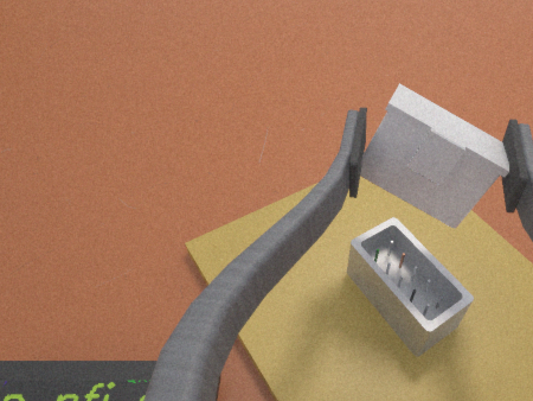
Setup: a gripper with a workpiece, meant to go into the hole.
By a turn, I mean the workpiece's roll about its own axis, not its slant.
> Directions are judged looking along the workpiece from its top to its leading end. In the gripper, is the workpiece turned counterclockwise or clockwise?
clockwise
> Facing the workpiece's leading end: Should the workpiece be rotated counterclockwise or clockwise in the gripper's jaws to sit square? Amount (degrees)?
clockwise, 9°
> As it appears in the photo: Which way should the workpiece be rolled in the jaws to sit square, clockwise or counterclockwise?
counterclockwise
